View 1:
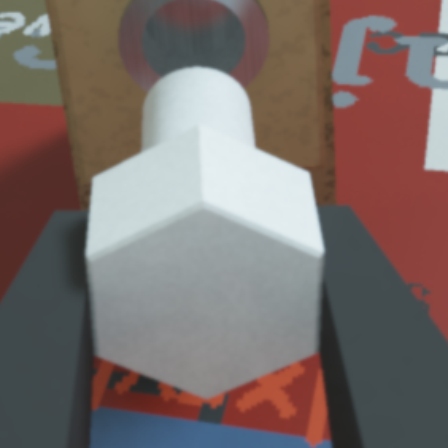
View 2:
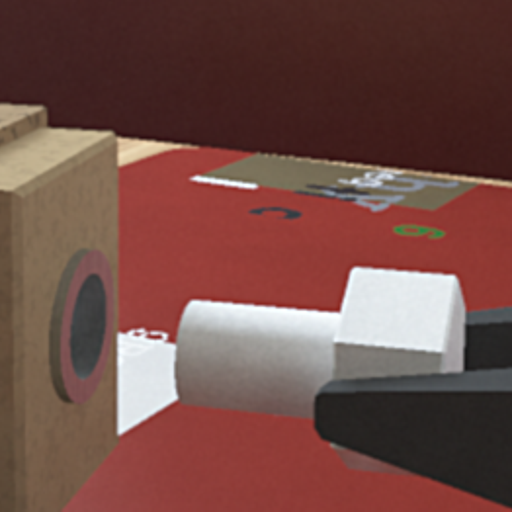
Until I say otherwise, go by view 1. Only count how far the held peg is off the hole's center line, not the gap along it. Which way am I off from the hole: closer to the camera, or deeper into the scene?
Deeper into the scene.
